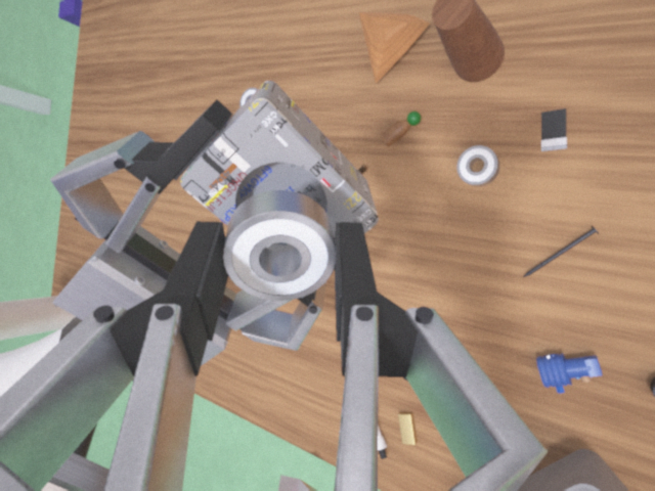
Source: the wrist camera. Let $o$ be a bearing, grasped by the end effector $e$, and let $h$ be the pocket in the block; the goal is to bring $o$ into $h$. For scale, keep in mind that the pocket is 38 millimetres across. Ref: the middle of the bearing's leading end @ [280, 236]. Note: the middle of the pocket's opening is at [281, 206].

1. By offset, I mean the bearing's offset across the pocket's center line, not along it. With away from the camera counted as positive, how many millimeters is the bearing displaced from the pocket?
-2.0 mm

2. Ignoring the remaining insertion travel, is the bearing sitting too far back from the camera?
No.

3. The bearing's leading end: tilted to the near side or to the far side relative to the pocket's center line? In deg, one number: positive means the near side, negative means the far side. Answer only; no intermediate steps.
5

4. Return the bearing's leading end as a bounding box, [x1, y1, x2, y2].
[227, 190, 332, 276]

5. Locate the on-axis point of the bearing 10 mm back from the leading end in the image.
[280, 253]

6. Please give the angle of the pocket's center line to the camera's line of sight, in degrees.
26°

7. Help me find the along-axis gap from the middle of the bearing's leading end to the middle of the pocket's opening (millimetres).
28.5 mm

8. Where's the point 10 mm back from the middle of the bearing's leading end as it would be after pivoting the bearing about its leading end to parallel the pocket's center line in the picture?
[278, 251]

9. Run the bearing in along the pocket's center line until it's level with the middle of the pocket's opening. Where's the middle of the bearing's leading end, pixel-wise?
[284, 202]
